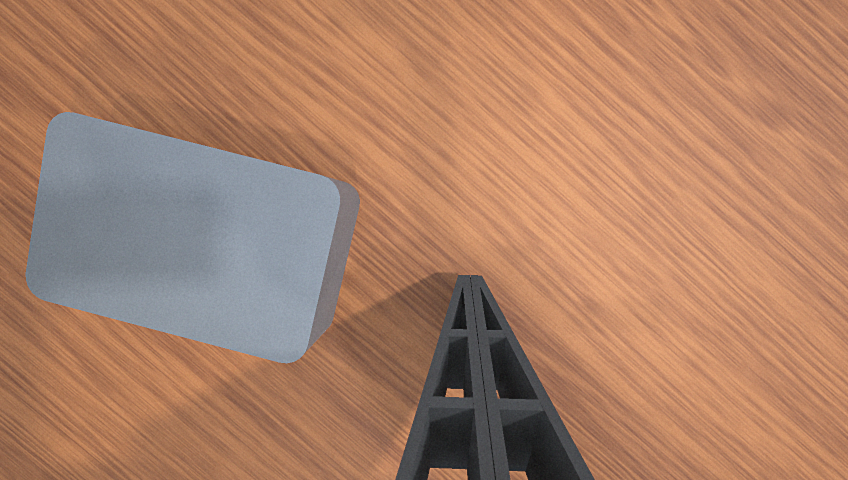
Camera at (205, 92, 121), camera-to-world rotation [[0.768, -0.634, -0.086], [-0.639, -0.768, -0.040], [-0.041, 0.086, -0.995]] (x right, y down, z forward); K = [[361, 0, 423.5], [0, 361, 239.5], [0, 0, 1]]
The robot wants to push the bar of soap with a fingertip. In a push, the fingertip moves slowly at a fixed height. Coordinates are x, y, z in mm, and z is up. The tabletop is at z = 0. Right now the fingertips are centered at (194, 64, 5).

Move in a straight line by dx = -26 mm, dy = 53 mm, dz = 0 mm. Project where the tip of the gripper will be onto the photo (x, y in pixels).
(304, 221)

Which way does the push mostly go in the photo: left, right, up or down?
left

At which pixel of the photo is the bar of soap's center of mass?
(206, 236)

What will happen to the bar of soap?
It slides, and turns counterclockwise by about 10° (seen from above).
